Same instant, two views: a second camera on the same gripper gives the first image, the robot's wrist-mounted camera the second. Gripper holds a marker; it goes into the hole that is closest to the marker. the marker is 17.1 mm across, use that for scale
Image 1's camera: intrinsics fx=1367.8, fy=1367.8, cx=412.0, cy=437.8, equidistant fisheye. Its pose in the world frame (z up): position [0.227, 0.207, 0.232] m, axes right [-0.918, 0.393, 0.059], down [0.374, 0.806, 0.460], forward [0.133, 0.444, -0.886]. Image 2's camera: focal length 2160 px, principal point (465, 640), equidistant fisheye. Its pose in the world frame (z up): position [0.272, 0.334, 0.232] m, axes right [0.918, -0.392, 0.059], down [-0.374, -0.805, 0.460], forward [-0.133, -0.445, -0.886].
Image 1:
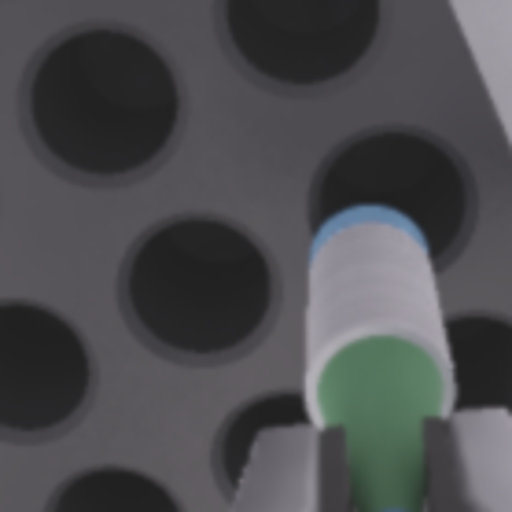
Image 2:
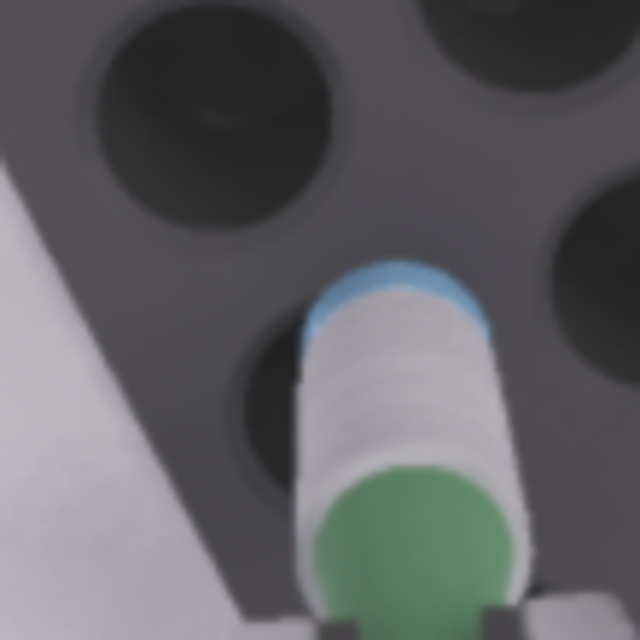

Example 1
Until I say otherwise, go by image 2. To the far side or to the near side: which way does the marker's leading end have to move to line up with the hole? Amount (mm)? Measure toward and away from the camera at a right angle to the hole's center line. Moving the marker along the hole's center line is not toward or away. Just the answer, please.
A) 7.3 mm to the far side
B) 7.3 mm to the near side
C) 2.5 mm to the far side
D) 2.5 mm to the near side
A
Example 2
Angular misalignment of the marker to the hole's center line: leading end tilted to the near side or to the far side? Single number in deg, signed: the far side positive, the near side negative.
0
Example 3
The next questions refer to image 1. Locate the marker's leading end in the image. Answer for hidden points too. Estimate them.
(368, 260)
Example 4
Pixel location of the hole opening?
(393, 207)
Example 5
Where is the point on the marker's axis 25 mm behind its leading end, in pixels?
(374, 326)
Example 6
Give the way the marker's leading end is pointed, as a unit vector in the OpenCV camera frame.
[-0.06, -0.46, 0.89]
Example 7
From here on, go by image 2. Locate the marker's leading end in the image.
(395, 348)
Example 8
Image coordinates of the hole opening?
(357, 418)
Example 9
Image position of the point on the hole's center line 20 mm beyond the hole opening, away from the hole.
(360, 504)
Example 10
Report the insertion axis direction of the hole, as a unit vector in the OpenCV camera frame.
[-0.06, -0.46, 0.89]
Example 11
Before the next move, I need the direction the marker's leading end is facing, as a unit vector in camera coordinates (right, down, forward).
[-0.06, -0.46, 0.89]
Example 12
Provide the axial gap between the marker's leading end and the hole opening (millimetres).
1.7
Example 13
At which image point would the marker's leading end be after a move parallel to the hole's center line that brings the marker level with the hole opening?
(395, 342)
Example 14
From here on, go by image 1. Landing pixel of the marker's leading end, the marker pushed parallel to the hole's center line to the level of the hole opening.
(368, 256)
